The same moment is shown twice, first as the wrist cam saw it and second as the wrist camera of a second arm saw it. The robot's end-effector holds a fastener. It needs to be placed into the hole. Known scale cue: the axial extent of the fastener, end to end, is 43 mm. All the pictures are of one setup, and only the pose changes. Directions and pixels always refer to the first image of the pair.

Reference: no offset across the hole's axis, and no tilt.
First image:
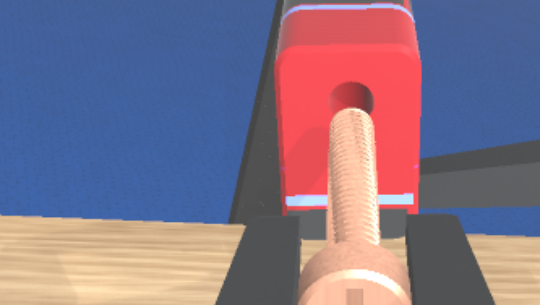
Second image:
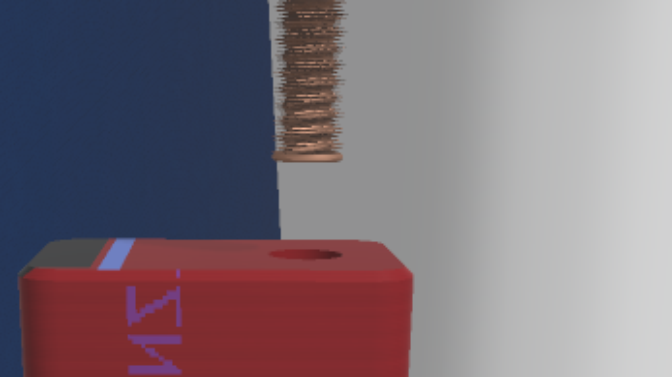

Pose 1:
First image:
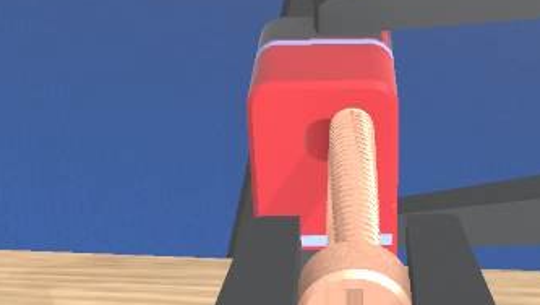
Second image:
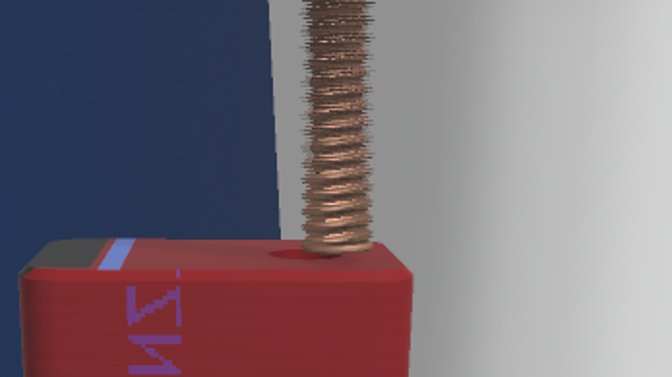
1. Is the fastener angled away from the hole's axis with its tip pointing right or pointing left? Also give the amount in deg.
0°
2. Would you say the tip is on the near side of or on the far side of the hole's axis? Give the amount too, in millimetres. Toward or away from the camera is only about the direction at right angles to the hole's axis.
near side, 2.4 mm
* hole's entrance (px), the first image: (326, 140)
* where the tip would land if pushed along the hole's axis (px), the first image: (351, 124)

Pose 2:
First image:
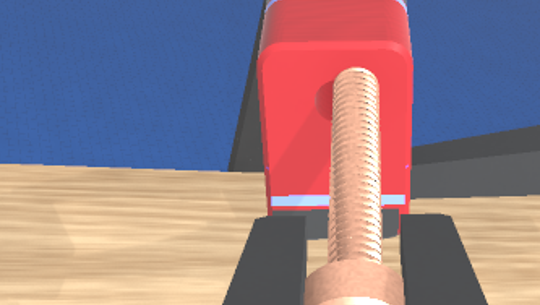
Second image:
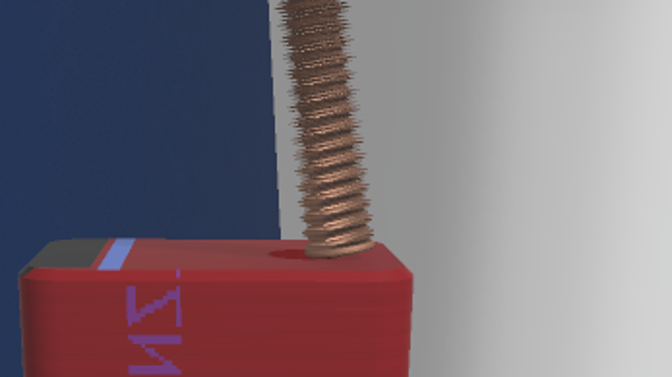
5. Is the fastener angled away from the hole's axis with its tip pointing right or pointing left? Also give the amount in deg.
right, 1°
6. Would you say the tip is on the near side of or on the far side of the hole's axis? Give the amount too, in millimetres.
near side, 2.7 mm
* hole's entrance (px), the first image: (338, 101)
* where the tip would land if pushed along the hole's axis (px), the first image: (356, 82)

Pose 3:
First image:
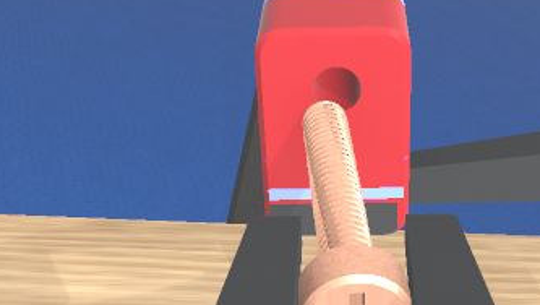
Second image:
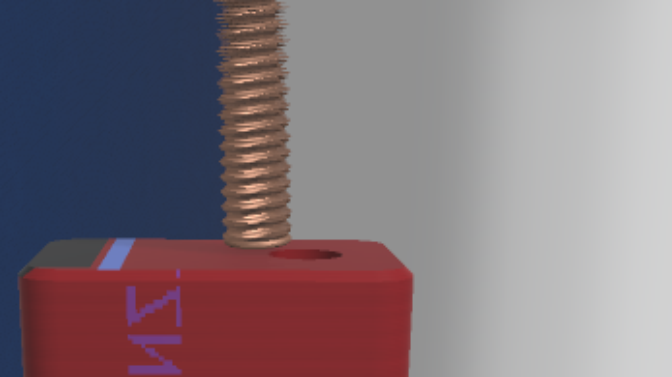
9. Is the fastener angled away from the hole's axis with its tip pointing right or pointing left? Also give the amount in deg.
left, 5°
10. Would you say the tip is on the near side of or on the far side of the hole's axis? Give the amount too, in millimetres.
far side, 4.0 mm
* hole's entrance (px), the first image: (336, 89)
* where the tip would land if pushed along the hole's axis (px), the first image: (324, 117)

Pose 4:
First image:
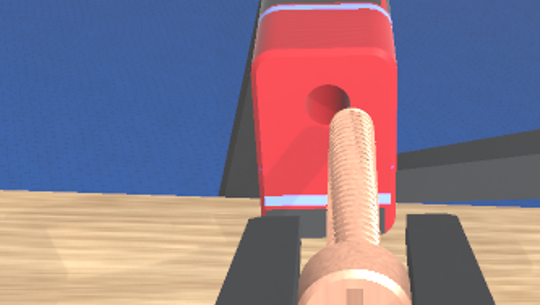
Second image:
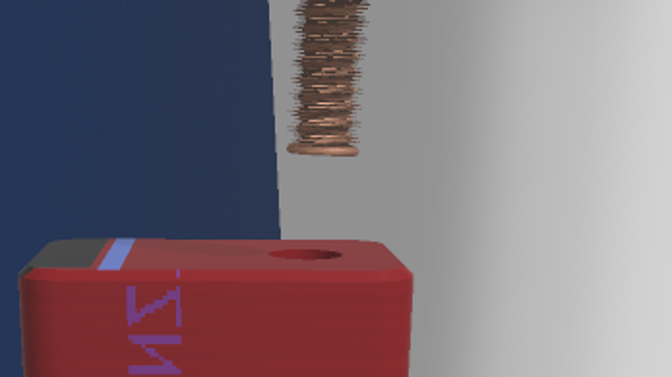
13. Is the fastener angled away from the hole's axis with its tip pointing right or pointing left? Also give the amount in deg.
0°
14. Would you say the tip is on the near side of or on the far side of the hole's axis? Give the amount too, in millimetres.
near side, 1.0 mm
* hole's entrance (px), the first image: (327, 105)
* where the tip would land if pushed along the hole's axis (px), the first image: (350, 98)

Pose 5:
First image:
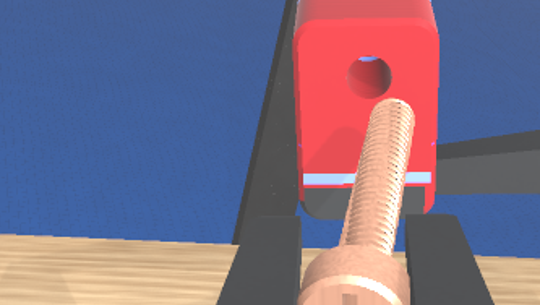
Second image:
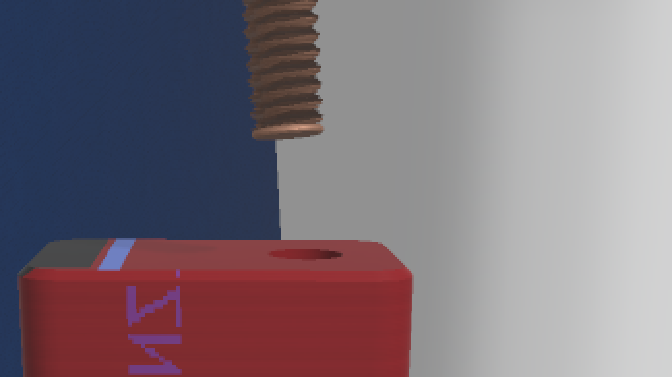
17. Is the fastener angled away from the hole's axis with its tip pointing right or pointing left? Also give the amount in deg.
right, 8°
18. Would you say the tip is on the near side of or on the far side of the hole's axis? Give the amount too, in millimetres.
far side, 2.0 mm
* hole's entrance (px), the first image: (369, 77)
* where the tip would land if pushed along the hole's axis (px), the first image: (390, 89)
